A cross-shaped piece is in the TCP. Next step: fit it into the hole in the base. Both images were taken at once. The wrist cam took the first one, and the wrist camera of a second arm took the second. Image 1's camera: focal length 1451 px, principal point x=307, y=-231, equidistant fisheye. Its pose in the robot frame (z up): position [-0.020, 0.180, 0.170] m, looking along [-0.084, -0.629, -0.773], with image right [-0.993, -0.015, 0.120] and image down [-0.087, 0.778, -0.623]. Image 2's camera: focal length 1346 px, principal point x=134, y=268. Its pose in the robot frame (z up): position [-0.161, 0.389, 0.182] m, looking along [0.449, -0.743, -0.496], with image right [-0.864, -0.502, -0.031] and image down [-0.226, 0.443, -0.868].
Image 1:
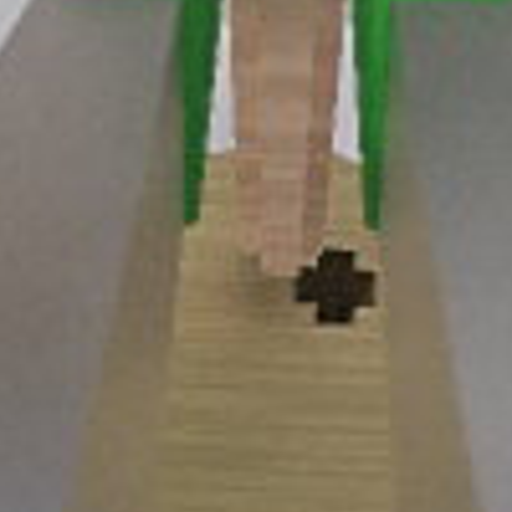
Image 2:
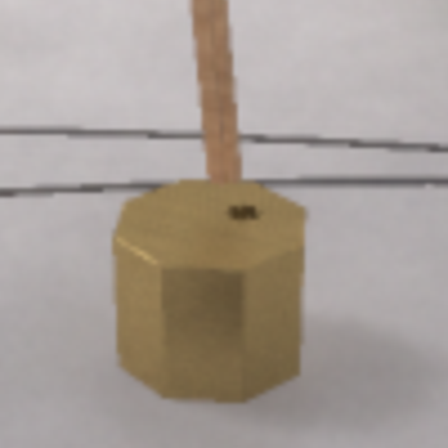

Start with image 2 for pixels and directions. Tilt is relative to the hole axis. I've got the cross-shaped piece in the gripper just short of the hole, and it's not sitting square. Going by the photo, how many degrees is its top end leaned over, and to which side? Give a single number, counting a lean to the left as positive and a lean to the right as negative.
5°

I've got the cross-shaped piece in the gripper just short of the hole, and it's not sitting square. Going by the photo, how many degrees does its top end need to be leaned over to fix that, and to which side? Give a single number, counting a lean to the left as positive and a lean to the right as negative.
-5°

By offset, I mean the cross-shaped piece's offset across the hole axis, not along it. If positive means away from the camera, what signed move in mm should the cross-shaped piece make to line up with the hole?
-4.8 mm

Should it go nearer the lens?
Yes

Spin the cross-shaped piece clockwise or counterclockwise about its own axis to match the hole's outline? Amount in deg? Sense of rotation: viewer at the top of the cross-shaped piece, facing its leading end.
0 deg

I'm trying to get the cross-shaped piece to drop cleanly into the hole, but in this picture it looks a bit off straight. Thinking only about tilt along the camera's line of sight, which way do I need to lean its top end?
Toward the camera

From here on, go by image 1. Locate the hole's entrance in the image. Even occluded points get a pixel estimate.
x=336, y=286

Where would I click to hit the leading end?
x=281, y=237

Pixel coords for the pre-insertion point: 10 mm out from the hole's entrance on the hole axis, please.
x=351, y=252

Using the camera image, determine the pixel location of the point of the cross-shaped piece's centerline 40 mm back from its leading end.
x=286, y=34

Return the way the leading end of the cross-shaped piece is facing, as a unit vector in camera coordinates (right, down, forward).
[-0.02, 0.63, 0.78]

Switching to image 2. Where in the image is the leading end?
x=225, y=178

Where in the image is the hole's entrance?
x=243, y=212

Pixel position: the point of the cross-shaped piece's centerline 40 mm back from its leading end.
x=209, y=13

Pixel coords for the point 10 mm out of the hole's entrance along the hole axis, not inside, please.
x=244, y=174

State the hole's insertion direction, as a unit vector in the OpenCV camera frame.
[0.03, 0.87, 0.50]

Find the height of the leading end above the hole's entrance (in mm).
6.7 mm

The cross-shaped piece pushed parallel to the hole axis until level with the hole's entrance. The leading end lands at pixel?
x=225, y=203

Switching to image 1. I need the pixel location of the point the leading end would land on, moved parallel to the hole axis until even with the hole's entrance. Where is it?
x=273, y=261
